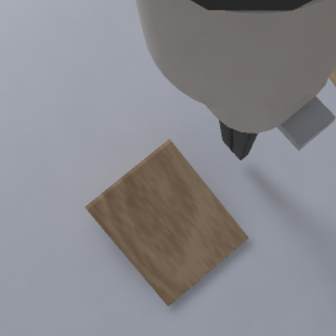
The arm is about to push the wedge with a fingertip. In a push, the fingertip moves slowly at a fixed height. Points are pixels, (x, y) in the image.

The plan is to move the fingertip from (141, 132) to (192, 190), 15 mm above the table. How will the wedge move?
It slides, and turns clockwise by about 40° (seen from above).
